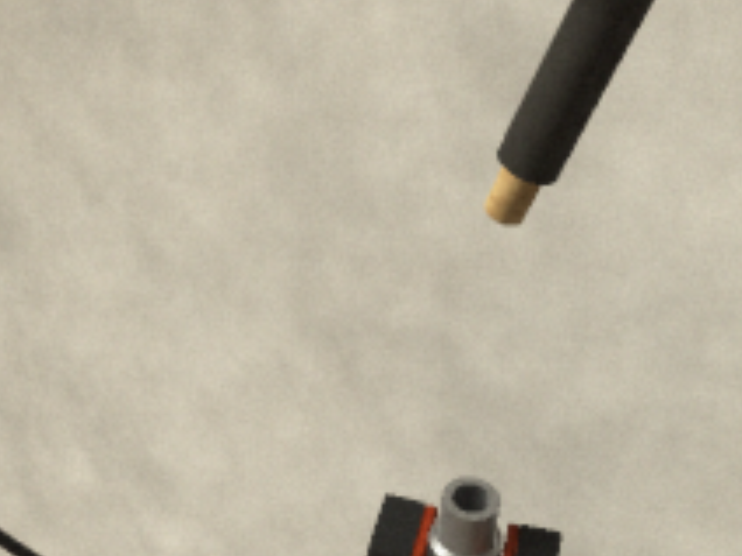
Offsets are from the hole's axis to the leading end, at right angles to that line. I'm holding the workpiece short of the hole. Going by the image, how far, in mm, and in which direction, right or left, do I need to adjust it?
1.4 mm, right
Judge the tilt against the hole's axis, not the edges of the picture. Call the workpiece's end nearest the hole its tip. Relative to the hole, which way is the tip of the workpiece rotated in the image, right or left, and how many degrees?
Left, 15 degrees
